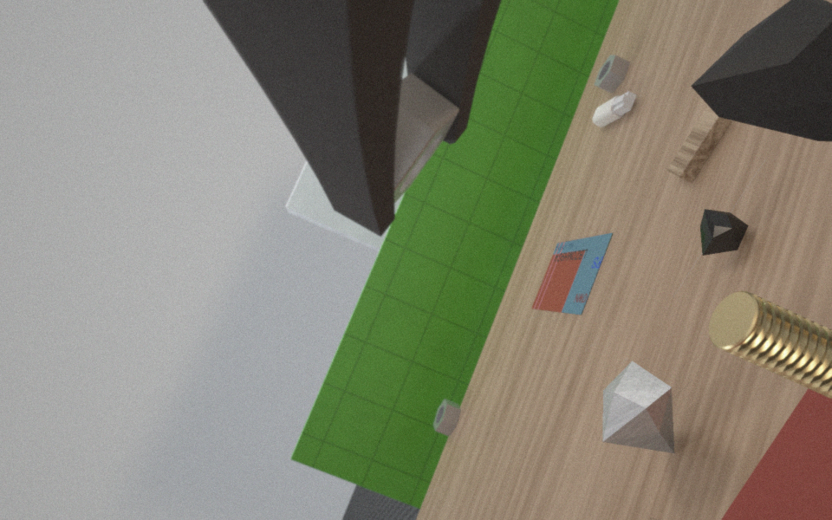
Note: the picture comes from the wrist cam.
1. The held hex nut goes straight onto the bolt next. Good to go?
Not yet. Tilt the held hex nut's back end 12.0 degrees toward the bottom of the picture and 7.8 degrees to the near side, pivoting on its leading end. Move the held hex nut 3.1 mm toward the bottom of the picture and 1.3 mm to the near side. Then guide it straight on.
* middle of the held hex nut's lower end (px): (421, 163)
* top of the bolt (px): (730, 319)
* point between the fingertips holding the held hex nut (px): (403, 171)
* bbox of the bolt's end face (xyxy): [709, 291, 754, 346]
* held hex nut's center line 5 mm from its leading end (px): (403, 150)
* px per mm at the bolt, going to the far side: 2.7
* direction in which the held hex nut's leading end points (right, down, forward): [0.80, 0.60, 0.01]
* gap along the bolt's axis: 84.7 mm
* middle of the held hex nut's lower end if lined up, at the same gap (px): (415, 176)
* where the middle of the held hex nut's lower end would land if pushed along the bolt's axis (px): (734, 306)
